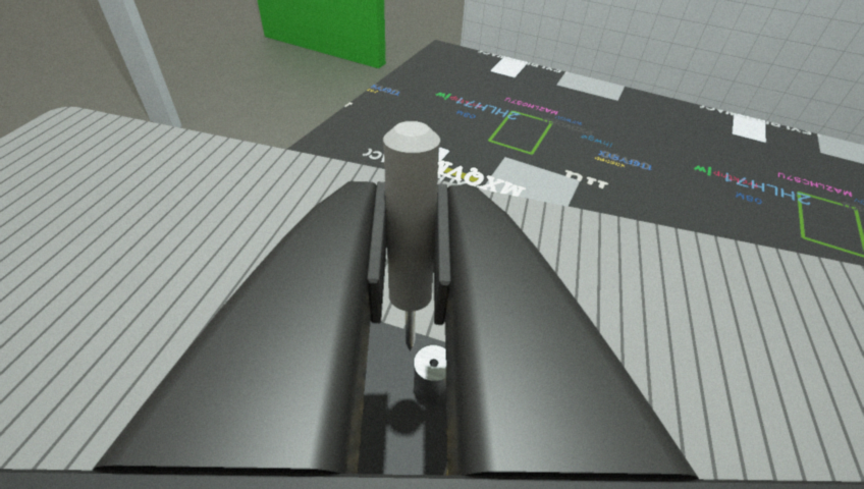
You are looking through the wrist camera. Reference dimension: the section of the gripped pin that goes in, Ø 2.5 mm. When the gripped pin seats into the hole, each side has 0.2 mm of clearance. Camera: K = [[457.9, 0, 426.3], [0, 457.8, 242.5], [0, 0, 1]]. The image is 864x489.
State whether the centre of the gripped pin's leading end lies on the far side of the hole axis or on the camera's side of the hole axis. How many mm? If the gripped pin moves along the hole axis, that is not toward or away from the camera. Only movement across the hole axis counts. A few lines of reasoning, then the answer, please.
Leading end at (409, 350), hole at (433, 362)
Gap along the axis ≈ 15.3 mm
Pushed straight in, it lands at (409, 379)
Its miss has a component of 18.8 px towards the camera
Scale that way ≈ 3.15 px/mm
Offset = 18.8 / 3.15 = 6.0 mm
Answer: Camera's side, 6.0 mm
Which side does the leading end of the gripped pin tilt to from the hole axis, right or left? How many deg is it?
Right, 1°
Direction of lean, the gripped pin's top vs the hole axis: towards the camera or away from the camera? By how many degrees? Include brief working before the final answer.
Leading end at (409, 350)
50 mm back along its center line: (411, 185)
If it were straight, that would be at (413, 203)
The difference has a component of 19.2 px away from the camera
At about 3.41 px/mm, that's 19.2 / 3.41 = 5.6 mm
Its top leans asin(5.6 / 50) = 6° that way, so its leading end points towards the camera
Answer: Away, 6°
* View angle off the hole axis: 30°
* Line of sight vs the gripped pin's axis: 38°
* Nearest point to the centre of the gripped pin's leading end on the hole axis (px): (436, 333)
